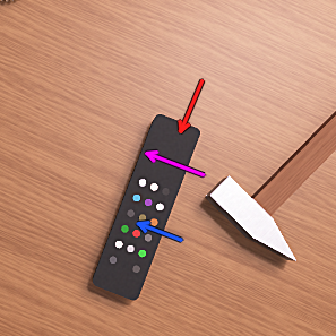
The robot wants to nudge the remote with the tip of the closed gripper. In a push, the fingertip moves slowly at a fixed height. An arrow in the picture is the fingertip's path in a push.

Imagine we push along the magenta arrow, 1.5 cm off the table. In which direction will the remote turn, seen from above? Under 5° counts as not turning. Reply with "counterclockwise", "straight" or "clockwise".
counterclockwise
